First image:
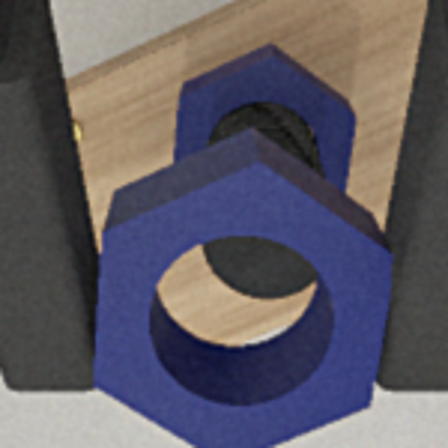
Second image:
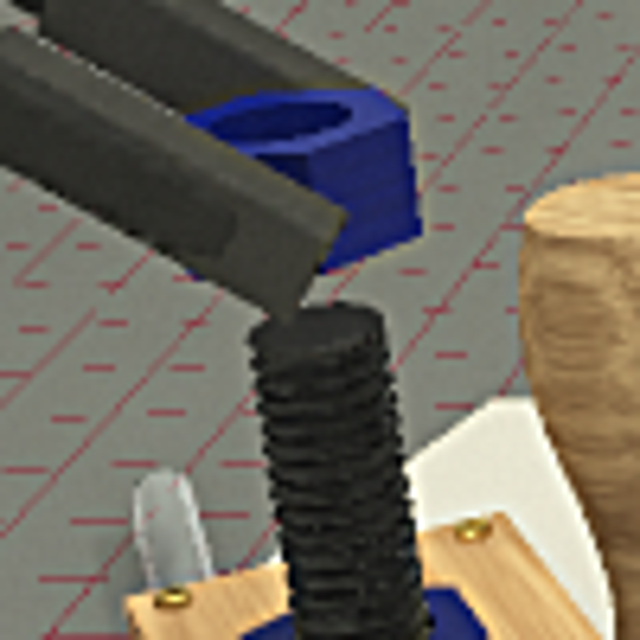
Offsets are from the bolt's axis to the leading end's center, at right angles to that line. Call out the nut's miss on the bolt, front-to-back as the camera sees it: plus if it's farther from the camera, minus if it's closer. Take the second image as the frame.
-3.5 mm
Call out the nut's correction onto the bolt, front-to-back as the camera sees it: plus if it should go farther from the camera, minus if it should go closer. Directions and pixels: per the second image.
+3.5 mm
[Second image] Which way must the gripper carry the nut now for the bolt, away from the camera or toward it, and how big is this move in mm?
Away from the camera, 3.5 mm.
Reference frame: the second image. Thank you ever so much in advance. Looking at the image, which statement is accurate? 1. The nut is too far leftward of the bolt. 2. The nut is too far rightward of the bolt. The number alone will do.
1
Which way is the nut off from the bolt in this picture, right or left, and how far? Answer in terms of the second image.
Left, 0.9 mm
